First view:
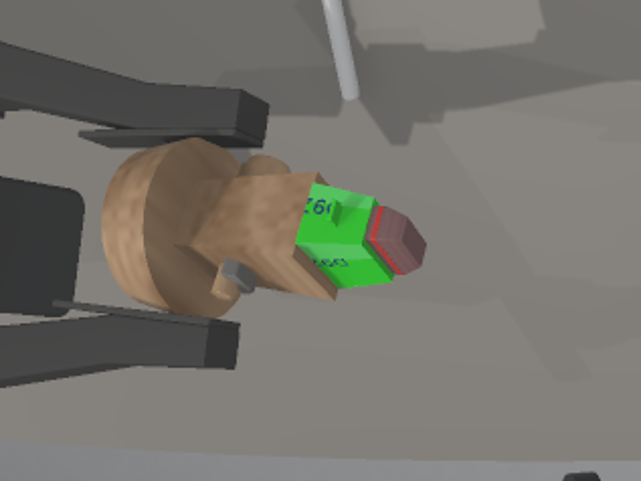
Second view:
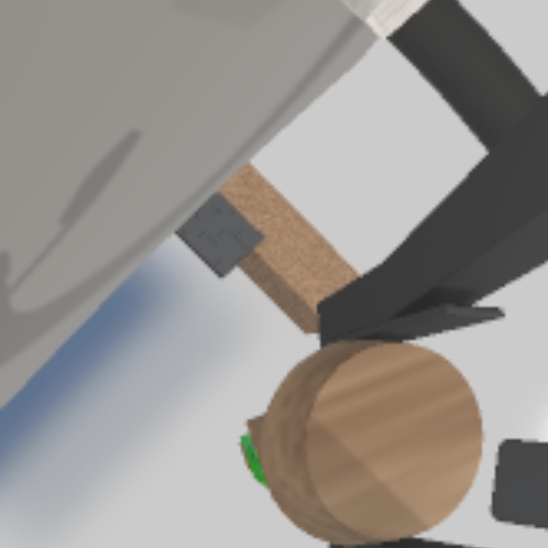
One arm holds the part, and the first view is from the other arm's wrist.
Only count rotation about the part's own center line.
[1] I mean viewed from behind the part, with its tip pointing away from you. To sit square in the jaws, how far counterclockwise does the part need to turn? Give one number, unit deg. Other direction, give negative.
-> -18
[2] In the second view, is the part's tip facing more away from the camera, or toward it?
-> Away
